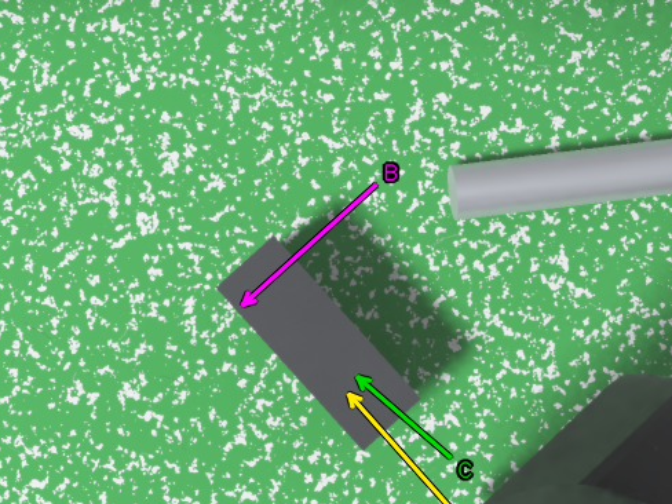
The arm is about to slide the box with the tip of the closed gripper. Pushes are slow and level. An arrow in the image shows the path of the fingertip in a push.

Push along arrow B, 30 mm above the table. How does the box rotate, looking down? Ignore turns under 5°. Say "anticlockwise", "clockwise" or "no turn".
anticlockwise
